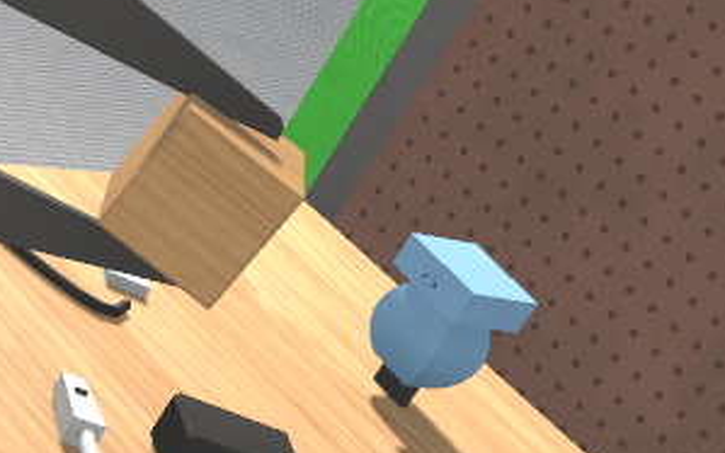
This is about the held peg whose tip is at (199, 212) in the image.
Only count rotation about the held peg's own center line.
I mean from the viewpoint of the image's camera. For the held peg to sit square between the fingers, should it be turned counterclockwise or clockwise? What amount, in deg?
10° counterclockwise

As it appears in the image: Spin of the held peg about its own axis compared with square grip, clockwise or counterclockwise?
clockwise

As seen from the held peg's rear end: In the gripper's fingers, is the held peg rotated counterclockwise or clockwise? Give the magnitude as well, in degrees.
10° counterclockwise
